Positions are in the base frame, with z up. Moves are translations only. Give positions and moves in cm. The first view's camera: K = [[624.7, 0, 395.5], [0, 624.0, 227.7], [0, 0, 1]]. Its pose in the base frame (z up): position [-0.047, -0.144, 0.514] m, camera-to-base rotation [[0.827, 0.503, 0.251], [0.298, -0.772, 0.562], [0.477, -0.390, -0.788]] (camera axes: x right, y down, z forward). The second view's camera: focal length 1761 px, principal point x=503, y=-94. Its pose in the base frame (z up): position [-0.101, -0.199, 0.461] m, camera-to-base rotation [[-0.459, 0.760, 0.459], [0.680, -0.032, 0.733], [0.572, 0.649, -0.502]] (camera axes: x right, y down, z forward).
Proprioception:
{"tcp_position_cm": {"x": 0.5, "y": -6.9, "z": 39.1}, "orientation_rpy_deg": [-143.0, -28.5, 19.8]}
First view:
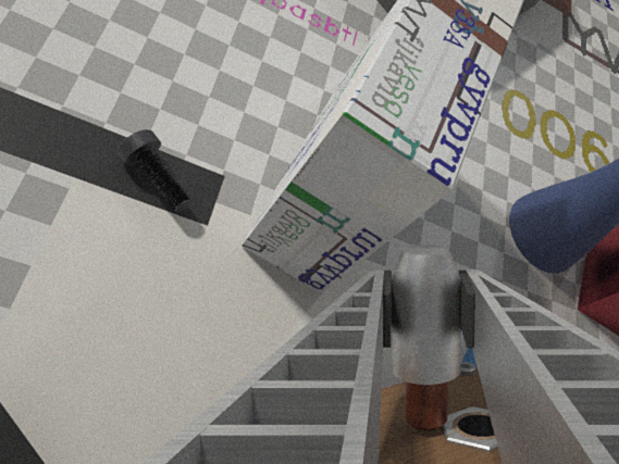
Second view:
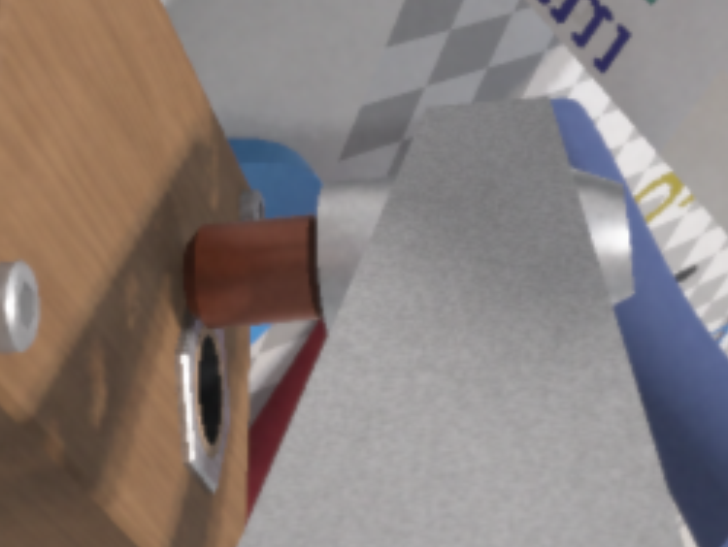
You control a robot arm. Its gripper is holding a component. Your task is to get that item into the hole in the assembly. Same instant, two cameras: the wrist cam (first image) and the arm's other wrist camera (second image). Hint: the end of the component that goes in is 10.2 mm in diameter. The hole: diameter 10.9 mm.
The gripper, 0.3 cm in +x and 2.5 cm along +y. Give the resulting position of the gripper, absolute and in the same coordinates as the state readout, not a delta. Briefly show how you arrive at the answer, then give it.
Now at {"x": 0.5, "y": -6.9, "z": 39.1}
Move by {"x": 0.3, "y": 2.5, "z": 0.0}
x: 0.5 + 0.3 = 0.8
y: -6.9 + 2.5 = -4.4
z: 39.1 + 0.0 = 39.1
=> {"x": 0.8, "y": -4.4, "z": 39.1}
